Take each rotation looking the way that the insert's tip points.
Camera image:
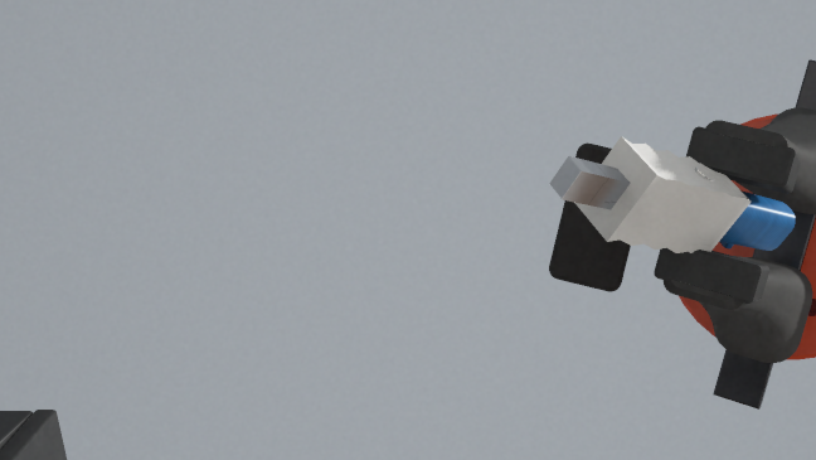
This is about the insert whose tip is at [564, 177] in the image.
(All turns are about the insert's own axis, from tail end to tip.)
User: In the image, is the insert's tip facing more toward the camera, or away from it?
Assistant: toward
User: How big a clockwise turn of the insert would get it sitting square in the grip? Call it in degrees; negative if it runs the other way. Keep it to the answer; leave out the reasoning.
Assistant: 28
